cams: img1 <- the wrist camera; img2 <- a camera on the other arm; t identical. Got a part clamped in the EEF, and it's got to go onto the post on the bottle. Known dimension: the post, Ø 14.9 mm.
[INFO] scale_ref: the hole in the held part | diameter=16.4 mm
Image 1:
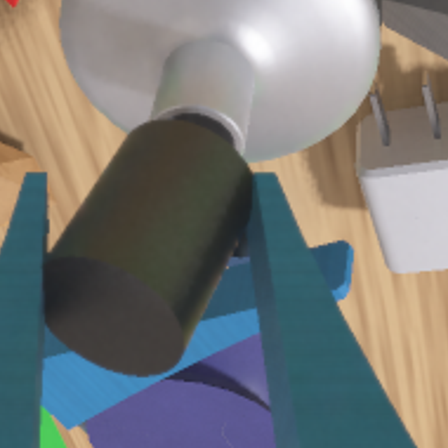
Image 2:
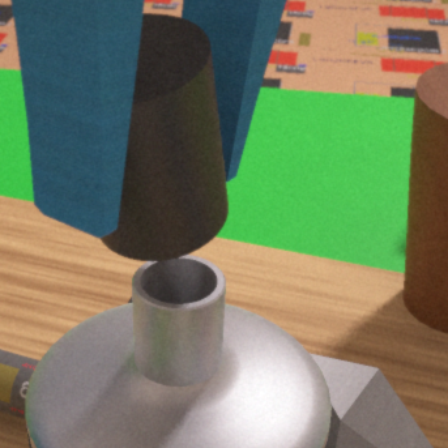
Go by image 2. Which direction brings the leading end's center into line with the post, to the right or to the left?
Right
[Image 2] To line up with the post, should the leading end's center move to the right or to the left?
Right
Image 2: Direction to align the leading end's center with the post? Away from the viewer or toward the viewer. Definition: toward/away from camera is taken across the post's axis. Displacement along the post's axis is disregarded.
Toward
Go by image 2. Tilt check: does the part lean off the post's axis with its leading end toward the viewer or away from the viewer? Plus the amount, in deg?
Away, 10 degrees
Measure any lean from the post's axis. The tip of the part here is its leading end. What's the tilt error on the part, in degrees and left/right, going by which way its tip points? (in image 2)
8° right
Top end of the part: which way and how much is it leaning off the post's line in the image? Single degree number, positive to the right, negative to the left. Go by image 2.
-8°
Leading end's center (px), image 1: (187, 176)
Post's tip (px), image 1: (194, 144)
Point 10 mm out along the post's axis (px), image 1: (184, 190)
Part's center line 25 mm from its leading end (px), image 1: (114, 304)
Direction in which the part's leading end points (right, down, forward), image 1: [0.42, -0.59, 0.68]
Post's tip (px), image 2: (178, 280)
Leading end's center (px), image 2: (161, 214)
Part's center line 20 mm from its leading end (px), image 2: (140, 104)
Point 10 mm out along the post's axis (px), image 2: (179, 226)
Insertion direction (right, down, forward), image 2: [0.01, 0.78, 0.62]
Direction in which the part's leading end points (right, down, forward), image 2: [0.15, 0.65, 0.74]
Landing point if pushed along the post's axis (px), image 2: (161, 271)
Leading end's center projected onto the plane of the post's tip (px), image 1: (197, 126)
